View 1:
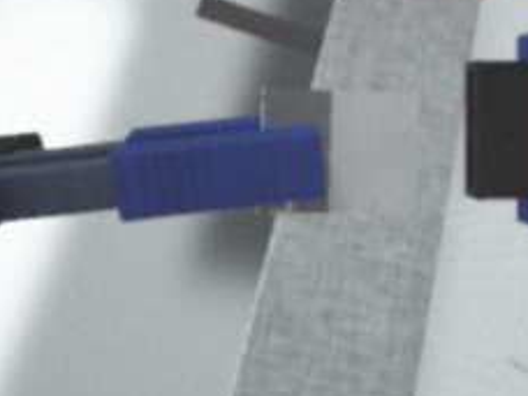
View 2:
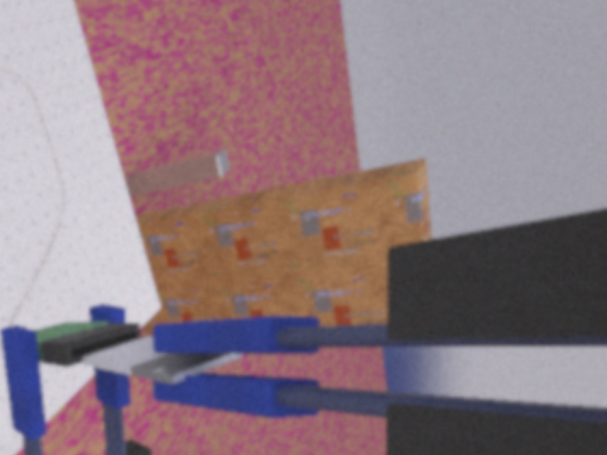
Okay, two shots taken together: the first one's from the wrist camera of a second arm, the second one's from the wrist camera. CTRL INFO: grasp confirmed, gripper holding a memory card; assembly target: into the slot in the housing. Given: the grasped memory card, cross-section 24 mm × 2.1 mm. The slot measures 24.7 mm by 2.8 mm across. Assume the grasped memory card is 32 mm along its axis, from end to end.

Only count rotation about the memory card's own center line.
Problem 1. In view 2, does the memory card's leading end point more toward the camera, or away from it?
Away
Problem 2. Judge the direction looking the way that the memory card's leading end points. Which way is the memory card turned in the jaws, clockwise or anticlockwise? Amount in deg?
14° anticlockwise
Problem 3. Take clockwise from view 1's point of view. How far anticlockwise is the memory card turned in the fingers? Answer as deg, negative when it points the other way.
14
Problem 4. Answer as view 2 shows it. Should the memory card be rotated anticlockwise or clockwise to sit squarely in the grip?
Clockwise
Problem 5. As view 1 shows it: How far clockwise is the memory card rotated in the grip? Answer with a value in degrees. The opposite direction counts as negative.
-14
